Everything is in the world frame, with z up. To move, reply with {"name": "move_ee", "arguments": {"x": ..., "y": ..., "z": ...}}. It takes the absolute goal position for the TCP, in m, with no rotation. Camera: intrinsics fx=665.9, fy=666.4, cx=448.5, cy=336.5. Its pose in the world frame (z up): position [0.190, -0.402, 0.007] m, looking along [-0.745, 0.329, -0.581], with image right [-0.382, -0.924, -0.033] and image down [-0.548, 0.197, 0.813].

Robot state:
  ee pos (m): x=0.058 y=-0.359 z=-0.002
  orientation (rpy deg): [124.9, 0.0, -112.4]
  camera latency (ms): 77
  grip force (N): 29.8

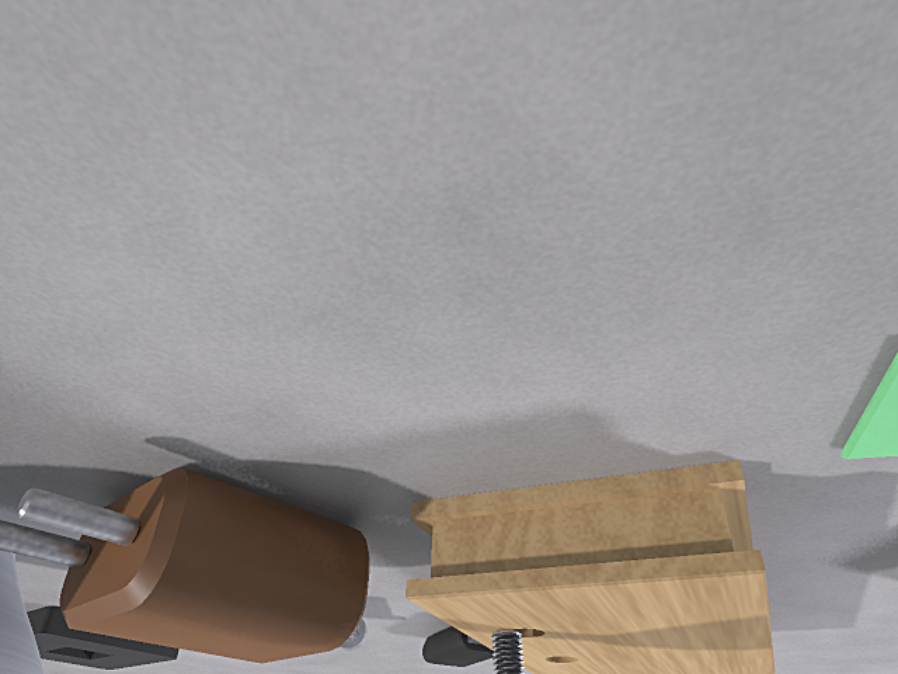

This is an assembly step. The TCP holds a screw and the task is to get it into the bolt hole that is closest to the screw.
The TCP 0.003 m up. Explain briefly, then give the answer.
Now at x=0.058 y=-0.359 z=-0.002
Move by x=0.000 y=0.000 z=0.003
x: 0.058 + 0.000 = 0.058
y: -0.359 + 0.000 = -0.359
z: -0.002 + 0.003 = 0.001
Answer: {"name": "move_ee", "arguments": {"x": 0.058, "y": -0.359, "z": 0.001}}
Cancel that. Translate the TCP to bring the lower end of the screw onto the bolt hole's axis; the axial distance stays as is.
{"name": "move_ee", "arguments": {"x": 0.056, "y": -0.362, "z": -0.002}}
